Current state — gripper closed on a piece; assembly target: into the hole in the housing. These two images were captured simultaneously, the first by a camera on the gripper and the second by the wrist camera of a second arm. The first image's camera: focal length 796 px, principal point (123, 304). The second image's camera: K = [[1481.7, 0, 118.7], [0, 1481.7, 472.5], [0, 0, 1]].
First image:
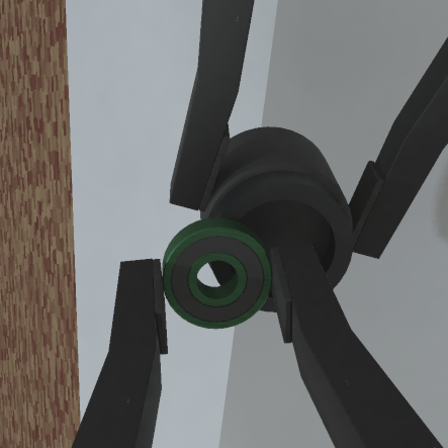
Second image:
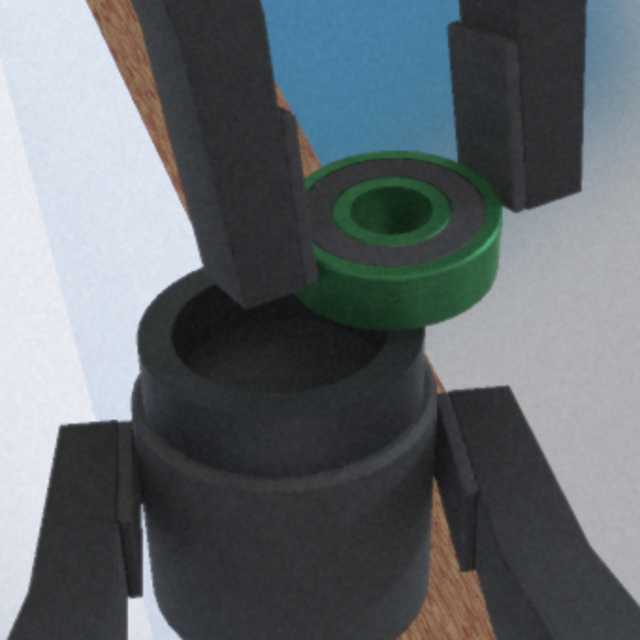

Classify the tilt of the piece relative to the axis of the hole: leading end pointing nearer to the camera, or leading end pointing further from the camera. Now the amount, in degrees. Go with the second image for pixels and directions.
5° further
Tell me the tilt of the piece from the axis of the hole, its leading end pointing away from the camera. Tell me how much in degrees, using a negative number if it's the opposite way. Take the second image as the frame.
5
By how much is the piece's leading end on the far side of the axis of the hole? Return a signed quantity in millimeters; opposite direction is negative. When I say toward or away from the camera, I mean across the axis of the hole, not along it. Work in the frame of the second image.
8.3
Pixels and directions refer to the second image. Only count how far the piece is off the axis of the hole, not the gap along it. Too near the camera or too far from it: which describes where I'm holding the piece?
Too far from it.
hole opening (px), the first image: (280, 250)
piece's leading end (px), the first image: (215, 268)
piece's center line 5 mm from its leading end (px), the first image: (216, 276)
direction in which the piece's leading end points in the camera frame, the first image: [0.03, -0.40, 0.92]
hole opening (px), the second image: (279, 327)
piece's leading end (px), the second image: (390, 262)
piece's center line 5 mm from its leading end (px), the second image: (390, 225)
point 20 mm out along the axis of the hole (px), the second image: (272, 163)
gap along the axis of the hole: 2.6 mm
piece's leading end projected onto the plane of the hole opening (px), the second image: (389, 281)
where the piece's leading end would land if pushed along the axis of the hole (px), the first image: (214, 263)
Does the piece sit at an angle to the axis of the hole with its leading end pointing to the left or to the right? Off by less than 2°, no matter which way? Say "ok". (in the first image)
left
